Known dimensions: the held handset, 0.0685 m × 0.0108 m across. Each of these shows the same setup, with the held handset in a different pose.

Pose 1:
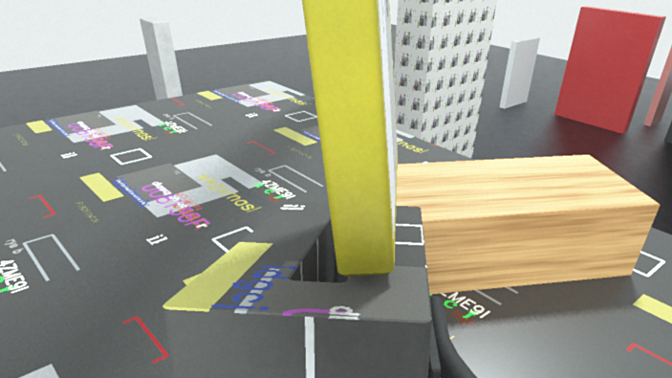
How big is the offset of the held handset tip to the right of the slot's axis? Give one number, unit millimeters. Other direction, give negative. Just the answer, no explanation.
9
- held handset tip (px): (374, 205)
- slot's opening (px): (340, 235)
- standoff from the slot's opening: 9 mm

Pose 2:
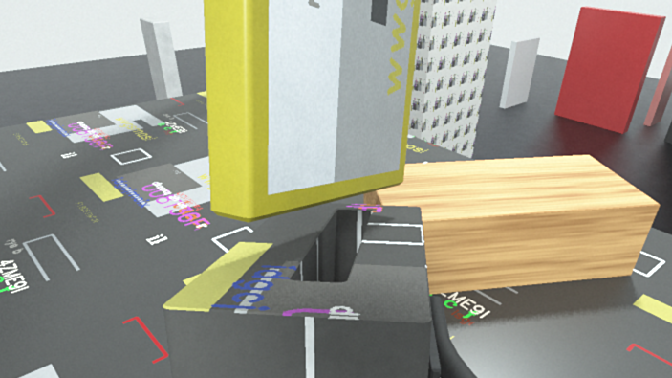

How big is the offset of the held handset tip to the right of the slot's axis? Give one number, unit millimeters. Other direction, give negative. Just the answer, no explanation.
-3
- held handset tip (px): (327, 196)
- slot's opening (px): (340, 235)
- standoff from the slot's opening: 10 mm
